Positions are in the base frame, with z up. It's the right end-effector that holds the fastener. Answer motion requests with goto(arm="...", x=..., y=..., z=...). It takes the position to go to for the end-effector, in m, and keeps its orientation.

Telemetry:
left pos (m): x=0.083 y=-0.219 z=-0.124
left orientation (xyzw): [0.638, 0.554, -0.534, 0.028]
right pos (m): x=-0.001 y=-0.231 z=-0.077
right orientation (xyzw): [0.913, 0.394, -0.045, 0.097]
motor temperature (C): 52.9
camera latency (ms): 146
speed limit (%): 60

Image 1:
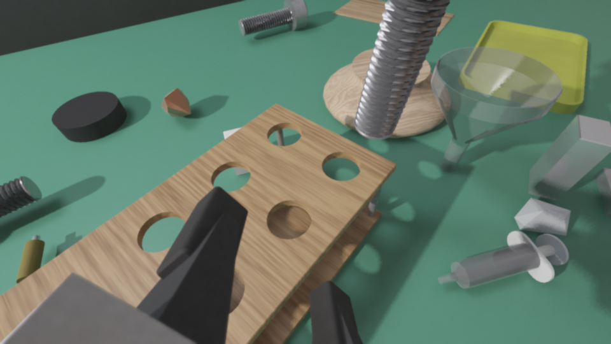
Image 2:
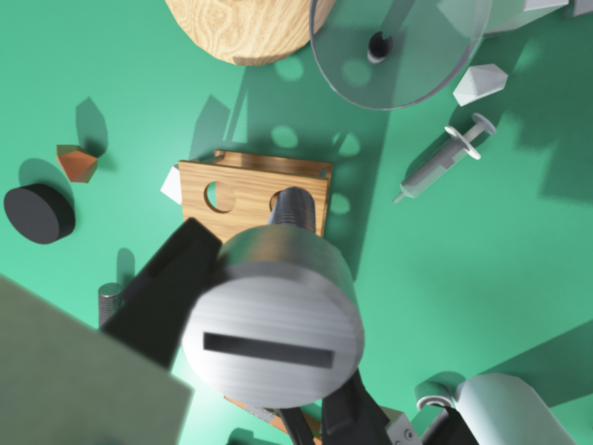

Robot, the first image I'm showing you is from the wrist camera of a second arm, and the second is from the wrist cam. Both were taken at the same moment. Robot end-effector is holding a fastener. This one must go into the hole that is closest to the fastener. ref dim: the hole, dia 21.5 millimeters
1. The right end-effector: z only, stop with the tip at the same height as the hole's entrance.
goto(arm="right", x=-0.001, y=-0.231, z=-0.102)
